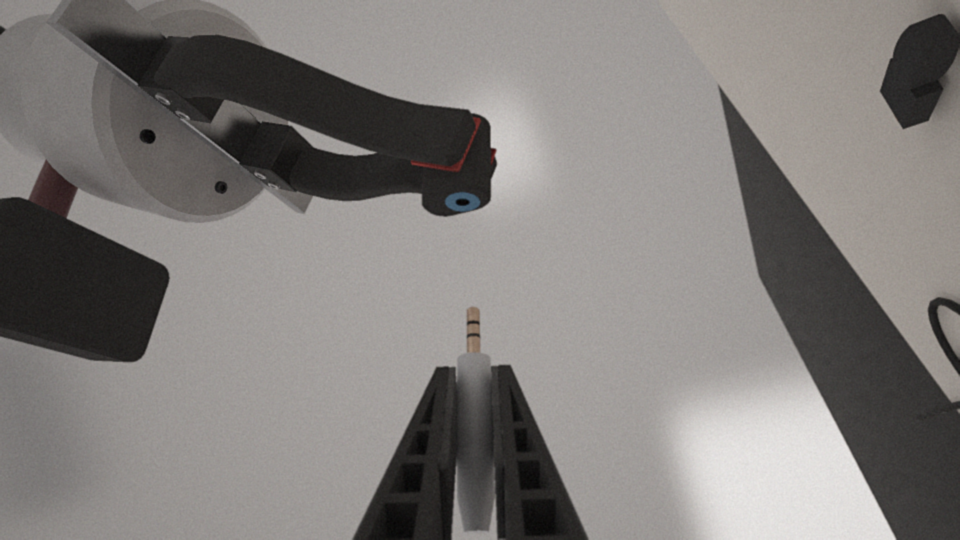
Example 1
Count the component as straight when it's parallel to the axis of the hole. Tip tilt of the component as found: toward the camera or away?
As found, the tip is tilted 5° away from the camera.
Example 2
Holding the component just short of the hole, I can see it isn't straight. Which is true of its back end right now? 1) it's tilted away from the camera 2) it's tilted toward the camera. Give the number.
2
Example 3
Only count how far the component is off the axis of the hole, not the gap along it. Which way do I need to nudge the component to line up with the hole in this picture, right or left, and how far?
Left, 3.2 mm
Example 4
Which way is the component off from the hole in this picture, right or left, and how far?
Right, 3.2 mm
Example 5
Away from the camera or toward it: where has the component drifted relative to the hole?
Away from it
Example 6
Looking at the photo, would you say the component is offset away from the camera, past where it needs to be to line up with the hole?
Yes
